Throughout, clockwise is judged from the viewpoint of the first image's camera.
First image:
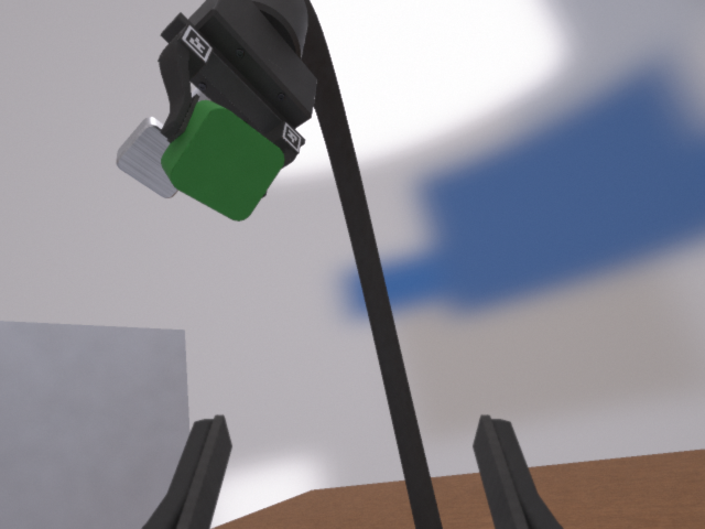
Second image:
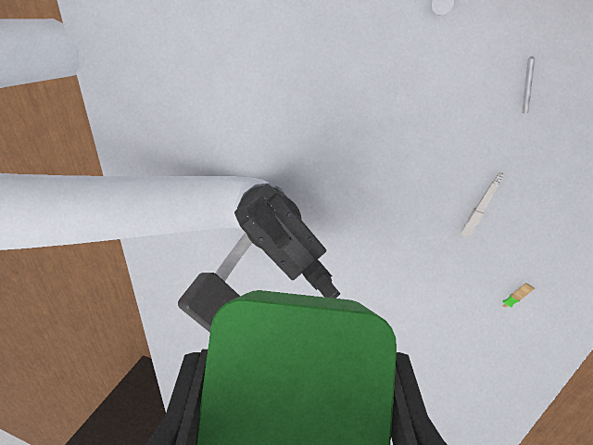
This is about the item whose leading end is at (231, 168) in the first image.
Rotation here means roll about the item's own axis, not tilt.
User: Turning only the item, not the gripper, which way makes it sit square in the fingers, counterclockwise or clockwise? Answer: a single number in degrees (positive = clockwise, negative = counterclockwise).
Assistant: +6

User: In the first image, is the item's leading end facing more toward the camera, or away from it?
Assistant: toward
